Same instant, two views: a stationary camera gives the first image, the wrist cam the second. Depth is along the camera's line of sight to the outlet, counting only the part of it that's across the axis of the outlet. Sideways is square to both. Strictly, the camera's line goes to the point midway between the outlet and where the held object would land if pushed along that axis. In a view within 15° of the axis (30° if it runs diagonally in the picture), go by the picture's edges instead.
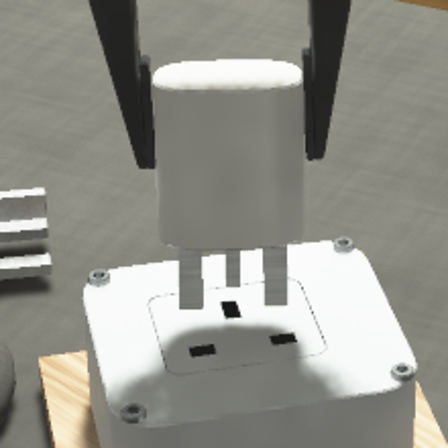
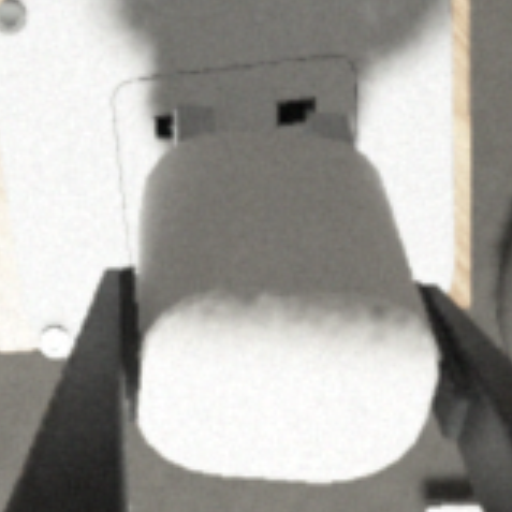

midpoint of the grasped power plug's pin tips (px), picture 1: [233, 293]
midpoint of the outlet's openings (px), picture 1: [236, 324]
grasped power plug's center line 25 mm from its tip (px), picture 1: [231, 204]
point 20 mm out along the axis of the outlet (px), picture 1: [234, 263]
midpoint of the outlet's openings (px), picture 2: [238, 169]
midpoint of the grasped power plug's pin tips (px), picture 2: [251, 167]
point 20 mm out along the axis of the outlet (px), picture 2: [248, 202]
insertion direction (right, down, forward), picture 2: [0.09, -0.37, 0.92]
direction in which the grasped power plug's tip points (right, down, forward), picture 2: [0.09, -0.58, 0.81]
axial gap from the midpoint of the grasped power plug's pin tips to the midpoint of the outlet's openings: 13.3 mm
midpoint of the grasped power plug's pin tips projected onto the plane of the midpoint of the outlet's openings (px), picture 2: [243, 147]
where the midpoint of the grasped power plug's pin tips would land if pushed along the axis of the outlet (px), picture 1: [234, 333]
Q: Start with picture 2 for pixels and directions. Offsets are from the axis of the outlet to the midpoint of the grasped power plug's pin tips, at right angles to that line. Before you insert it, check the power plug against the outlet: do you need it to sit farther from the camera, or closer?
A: Farther
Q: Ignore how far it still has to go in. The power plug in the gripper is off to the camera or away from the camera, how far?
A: To the camera, 3.5 mm.
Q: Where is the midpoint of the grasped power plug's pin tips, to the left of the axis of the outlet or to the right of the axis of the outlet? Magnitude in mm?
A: right, 2.2 mm
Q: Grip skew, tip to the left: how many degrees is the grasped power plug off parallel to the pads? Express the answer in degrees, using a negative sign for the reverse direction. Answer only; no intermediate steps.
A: -2
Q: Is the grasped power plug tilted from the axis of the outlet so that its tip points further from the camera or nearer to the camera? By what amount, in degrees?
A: nearer, 12°
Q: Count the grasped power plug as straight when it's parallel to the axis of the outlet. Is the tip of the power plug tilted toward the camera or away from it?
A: toward
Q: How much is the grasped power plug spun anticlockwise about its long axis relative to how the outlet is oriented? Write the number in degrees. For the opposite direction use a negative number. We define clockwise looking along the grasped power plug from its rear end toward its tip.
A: -10
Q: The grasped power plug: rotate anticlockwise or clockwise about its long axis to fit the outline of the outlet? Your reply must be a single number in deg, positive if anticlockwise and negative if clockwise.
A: 10
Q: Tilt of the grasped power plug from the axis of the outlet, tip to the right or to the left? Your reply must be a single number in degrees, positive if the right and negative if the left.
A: 5
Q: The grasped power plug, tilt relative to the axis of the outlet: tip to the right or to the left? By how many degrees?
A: right, 5°
